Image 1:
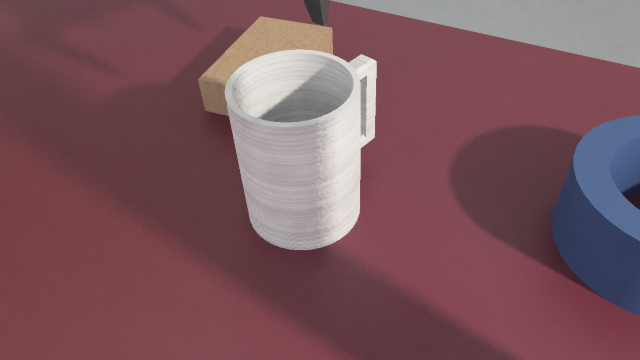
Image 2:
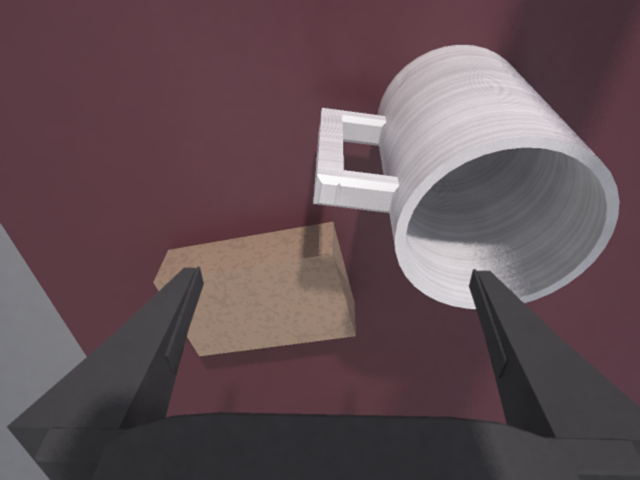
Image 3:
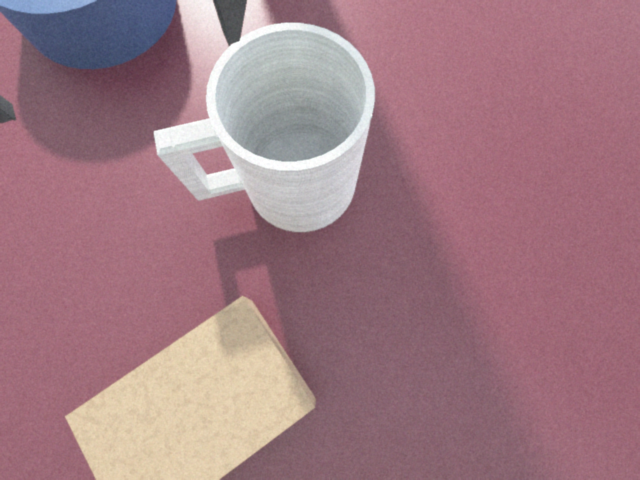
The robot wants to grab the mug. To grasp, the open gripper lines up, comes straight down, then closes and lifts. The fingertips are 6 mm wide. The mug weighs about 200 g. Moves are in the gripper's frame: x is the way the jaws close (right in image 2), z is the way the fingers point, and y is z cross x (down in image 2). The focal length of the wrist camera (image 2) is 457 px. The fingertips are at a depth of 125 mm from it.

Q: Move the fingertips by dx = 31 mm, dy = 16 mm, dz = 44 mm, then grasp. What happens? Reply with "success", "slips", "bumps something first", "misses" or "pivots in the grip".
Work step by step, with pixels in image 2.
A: Open fingertips: (320, 227) and (520, 228)
Their height above the table: 77 mm
Way in: clear.
The fingers overlap it by 15 mm from their tips.
Width at the pads: 5 mm
Once gripped, the pads press on it head-on.
Weight: about 200 g
Center of mass: (452, 158), 28 mm horizontally from the middle of where it's gripped
The pads can hold that.
Answer: success

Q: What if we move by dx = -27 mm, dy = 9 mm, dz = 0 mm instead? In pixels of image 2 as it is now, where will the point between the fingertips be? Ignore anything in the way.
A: (239, 298)

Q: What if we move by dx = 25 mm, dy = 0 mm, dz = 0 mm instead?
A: (427, 277)

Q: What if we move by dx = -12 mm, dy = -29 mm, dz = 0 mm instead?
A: (285, 184)

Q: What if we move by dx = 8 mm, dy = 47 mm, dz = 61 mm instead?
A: (352, 261)

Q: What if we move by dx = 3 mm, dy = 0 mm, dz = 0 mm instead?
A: (344, 276)

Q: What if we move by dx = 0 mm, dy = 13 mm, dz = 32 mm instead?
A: (335, 240)

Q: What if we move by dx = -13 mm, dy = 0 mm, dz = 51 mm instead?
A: (299, 179)

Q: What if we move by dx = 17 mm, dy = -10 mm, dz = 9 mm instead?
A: (396, 226)
